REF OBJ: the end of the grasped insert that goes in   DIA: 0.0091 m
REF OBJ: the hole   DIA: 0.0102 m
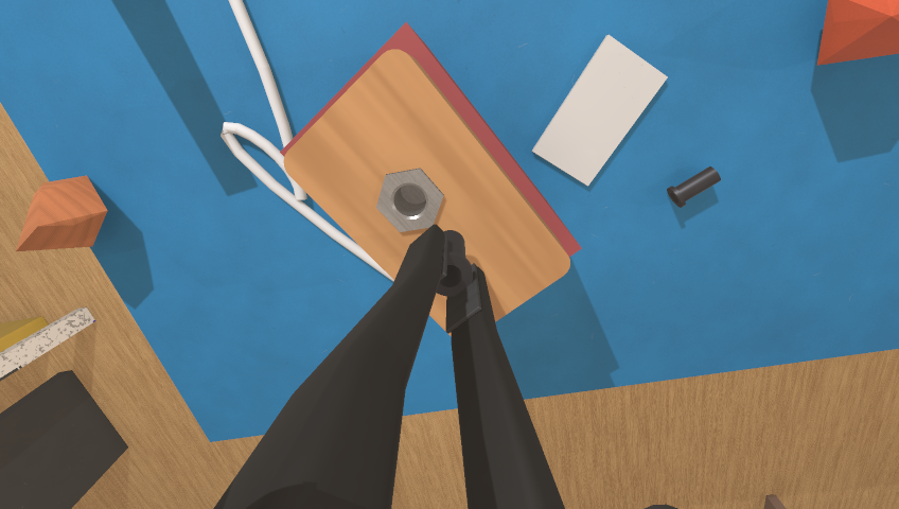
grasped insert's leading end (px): (450, 243)
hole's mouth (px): (409, 201)
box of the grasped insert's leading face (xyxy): [435, 230, 464, 256]
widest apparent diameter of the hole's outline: 33 px
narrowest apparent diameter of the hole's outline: 31 px
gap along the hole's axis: 5.6 mm
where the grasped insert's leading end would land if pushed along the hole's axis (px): (450, 237)

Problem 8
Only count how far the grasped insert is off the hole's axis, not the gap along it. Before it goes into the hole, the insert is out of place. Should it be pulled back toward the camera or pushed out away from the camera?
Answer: Pulled back

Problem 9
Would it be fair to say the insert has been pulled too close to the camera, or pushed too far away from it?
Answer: pushed

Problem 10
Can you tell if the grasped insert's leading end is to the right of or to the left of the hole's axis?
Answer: right

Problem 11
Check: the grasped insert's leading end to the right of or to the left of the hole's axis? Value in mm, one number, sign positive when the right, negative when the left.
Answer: 15.5
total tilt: 2°
